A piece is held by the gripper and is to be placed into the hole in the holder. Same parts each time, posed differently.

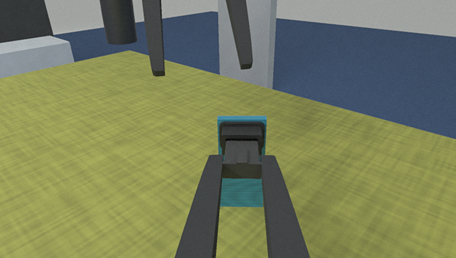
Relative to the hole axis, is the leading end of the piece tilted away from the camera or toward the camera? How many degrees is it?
0°

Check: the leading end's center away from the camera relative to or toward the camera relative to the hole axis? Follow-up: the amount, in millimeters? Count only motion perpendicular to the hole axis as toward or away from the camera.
0.0 mm

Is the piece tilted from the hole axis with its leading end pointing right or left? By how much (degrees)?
0°

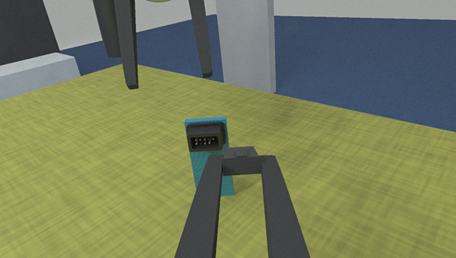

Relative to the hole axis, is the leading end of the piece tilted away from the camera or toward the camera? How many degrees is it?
away, 18°

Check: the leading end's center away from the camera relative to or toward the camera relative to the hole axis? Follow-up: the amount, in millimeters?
toward, 13.6 mm

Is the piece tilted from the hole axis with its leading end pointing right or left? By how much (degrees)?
left, 3°

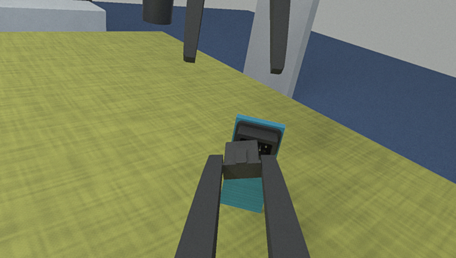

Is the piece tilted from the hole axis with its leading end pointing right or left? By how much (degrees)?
left, 8°
